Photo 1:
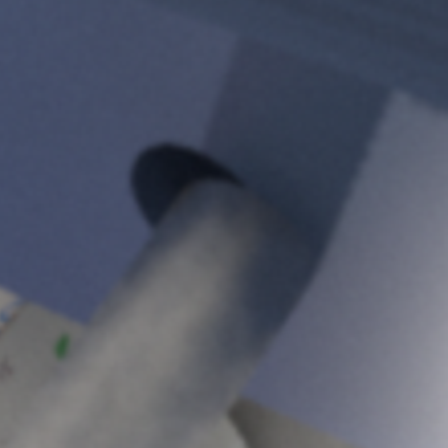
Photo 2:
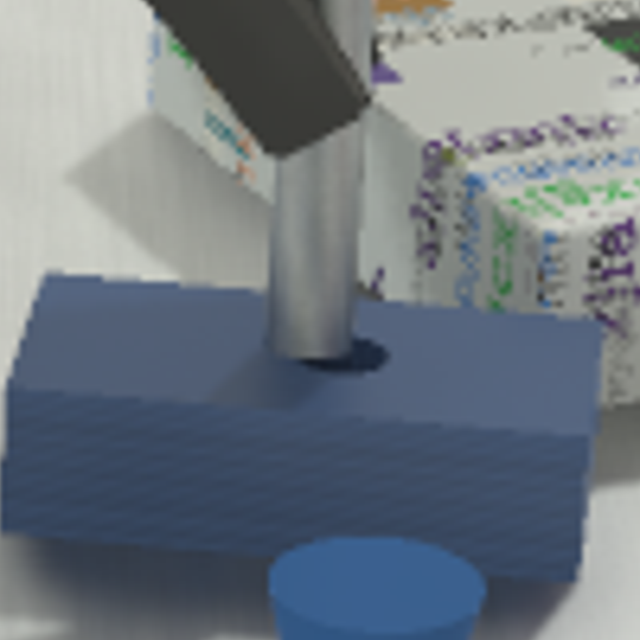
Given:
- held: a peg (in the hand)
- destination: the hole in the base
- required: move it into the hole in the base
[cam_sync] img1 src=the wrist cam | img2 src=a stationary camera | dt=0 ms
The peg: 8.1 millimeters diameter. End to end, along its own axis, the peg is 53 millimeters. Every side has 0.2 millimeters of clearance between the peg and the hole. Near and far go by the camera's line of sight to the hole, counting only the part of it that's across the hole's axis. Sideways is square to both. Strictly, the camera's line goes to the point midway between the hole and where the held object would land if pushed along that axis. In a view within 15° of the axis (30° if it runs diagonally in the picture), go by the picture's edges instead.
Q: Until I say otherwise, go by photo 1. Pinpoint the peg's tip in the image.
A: (245, 238)

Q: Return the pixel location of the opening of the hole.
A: (198, 209)

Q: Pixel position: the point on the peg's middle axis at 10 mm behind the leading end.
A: (148, 379)

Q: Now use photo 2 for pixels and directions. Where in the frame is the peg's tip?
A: (307, 345)

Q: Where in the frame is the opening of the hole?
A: (342, 354)

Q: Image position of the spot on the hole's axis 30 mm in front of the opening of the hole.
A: (360, 49)

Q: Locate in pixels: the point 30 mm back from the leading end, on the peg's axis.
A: (328, 29)

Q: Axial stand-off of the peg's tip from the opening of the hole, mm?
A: 0.6 mm

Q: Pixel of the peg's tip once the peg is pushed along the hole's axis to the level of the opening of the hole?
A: (307, 351)

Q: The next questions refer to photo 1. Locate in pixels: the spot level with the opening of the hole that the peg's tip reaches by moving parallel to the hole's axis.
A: (250, 232)

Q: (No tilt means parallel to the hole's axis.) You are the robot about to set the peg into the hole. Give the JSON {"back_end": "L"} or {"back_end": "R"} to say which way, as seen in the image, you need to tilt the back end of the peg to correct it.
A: {"back_end": "L"}

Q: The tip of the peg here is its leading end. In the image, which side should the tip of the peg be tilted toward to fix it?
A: Right

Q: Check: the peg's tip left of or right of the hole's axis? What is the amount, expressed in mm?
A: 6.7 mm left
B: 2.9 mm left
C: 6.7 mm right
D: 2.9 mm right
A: D

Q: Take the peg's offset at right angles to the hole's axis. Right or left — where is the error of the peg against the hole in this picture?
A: Right

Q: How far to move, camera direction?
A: 1.4 mm away from the camera.

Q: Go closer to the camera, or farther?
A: Farther.

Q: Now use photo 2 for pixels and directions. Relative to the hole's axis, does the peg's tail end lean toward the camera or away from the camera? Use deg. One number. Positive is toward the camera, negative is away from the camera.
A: -6

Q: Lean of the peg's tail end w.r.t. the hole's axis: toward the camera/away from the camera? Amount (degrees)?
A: away, 6°
